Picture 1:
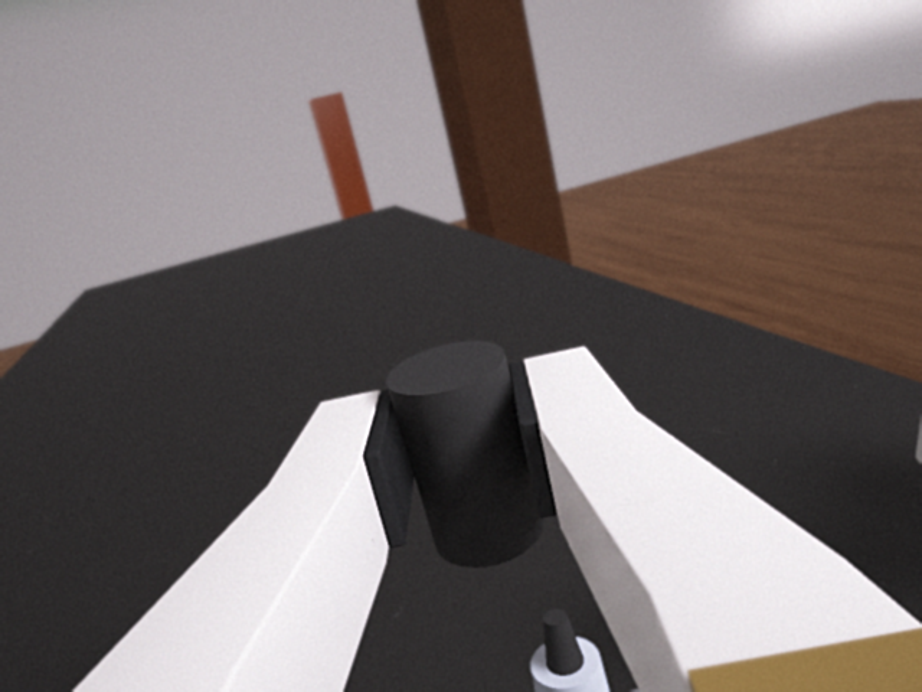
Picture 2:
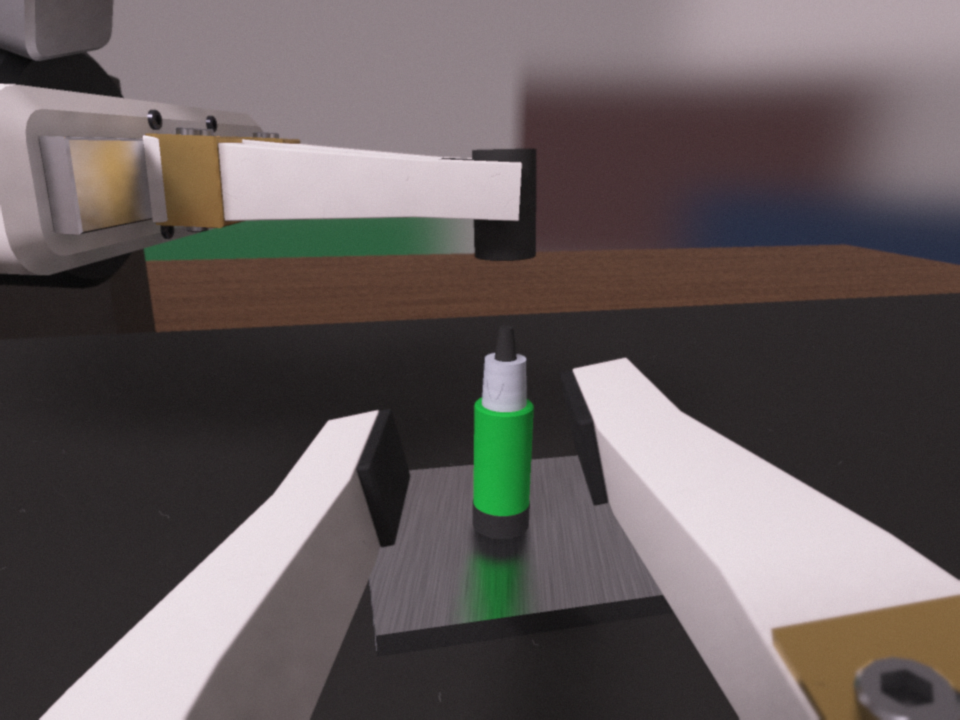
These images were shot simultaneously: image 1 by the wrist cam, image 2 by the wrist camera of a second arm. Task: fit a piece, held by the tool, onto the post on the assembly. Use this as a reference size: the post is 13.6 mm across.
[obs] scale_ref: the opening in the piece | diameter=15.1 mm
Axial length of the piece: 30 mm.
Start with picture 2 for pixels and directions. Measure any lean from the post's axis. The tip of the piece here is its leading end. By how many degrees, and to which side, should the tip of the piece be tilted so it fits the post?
2.3° to the left
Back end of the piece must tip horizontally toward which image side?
Right
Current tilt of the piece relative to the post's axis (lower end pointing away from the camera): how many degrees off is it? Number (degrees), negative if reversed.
-0.5
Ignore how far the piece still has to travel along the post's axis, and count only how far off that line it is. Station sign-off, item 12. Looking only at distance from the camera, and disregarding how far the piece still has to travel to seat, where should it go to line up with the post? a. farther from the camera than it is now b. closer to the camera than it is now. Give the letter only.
b
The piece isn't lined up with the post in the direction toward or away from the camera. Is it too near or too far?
Too far
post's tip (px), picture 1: [554, 617]
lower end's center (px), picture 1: [489, 532]
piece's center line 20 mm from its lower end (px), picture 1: [460, 425]
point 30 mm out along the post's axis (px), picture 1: [520, 464]
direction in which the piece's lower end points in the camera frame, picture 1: [0.23, 0.91, 0.35]
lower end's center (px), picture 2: [505, 256]
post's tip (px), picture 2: [506, 327]
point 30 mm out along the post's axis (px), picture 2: [509, 223]
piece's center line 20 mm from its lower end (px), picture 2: [504, 186]
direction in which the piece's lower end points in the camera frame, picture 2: [0.02, 0.95, 0.30]
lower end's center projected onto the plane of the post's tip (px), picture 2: [503, 320]
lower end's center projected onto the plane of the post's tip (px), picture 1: [513, 628]
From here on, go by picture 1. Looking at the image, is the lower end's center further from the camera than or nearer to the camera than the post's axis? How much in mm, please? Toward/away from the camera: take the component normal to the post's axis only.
0.5 mm nearer
